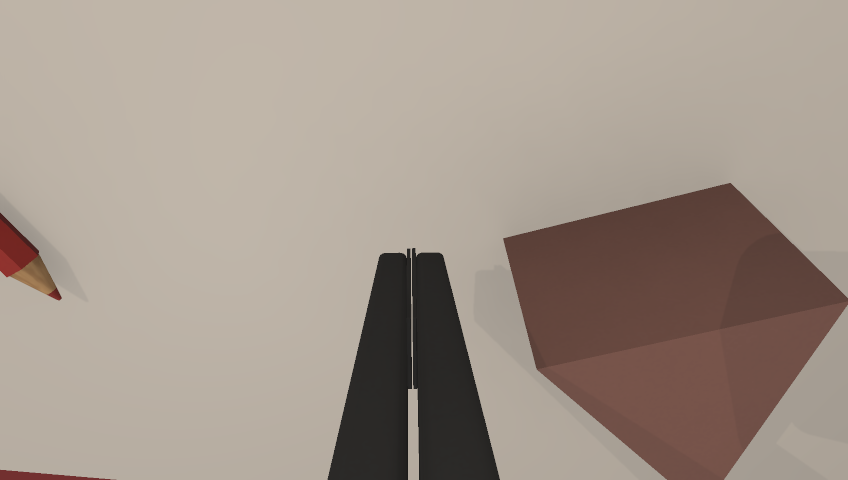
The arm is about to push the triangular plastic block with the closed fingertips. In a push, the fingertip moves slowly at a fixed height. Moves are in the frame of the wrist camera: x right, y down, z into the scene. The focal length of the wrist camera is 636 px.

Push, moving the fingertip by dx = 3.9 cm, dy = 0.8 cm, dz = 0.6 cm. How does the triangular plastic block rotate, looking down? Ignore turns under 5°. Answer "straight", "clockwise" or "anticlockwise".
straight

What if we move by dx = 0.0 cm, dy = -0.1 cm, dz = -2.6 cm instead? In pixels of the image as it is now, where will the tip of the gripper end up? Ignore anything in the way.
(407, 290)
